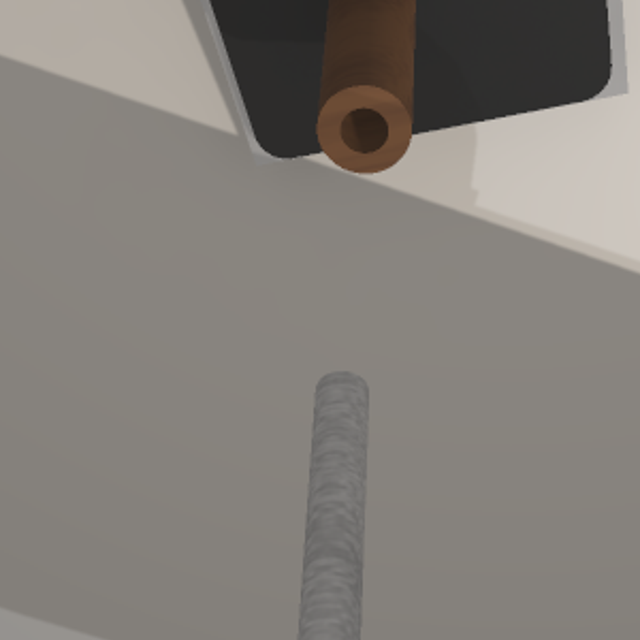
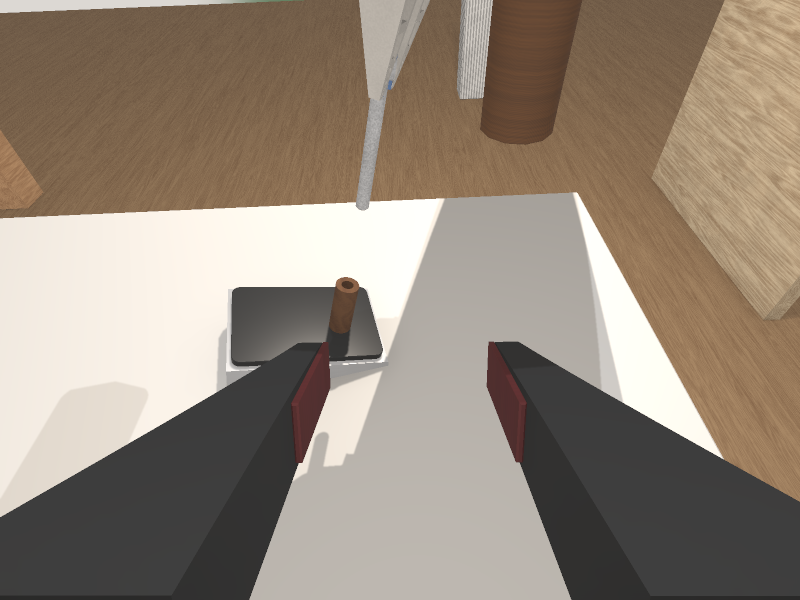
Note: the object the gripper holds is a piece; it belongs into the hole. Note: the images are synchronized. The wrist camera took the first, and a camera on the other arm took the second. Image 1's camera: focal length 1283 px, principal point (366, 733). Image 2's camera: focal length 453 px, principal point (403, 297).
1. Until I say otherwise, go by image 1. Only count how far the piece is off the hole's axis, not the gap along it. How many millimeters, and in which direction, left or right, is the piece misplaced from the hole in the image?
1 mm, left

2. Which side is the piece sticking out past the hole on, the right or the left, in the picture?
left

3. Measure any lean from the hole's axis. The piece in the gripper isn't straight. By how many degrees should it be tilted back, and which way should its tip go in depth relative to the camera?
2°, tip toward the camera
